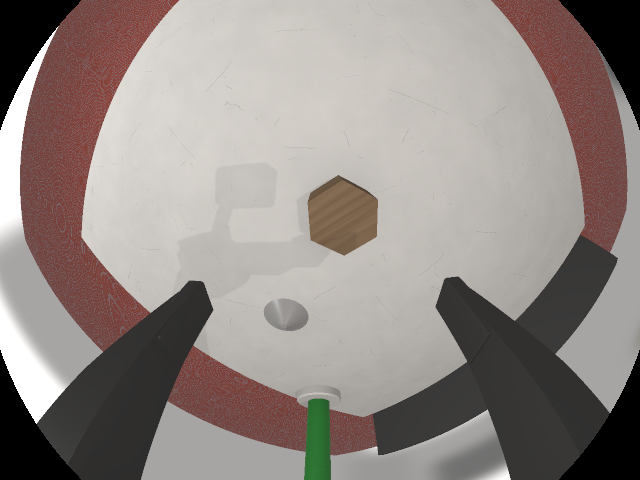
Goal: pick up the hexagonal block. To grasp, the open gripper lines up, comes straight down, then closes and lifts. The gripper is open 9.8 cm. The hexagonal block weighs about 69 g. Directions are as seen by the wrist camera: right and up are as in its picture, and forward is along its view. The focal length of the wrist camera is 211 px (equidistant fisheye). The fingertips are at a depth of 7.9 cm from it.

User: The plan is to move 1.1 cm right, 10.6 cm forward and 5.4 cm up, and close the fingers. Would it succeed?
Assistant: Yes

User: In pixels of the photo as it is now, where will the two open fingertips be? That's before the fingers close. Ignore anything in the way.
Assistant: (279, 206) and (387, 205)
